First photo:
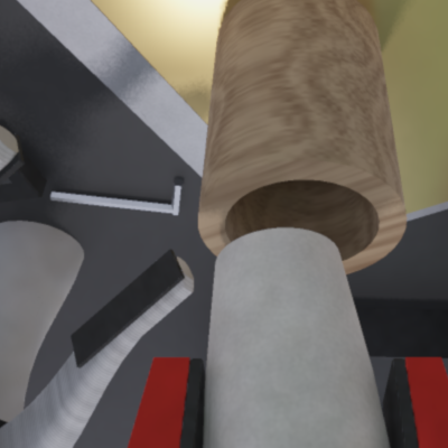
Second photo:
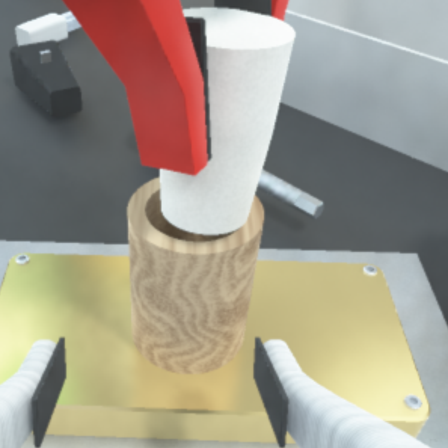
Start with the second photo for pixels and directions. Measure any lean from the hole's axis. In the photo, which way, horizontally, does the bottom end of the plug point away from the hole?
Left

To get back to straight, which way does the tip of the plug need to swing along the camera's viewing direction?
Away from the camera

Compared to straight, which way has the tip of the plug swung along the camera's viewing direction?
Toward the camera

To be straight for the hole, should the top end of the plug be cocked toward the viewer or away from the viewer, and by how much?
Toward the viewer, 4°

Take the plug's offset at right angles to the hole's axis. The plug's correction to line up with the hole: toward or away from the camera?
Away

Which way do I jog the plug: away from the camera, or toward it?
away

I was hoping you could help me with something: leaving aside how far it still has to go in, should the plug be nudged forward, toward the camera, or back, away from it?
back

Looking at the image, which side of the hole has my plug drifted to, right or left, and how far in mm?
Right, 2.3 mm

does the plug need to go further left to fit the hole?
yes
